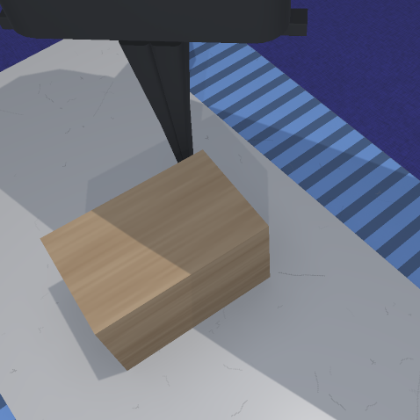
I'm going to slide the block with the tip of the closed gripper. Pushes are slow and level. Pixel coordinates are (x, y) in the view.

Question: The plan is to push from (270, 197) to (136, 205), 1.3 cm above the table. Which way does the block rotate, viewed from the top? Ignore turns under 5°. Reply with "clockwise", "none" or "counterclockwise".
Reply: counterclockwise
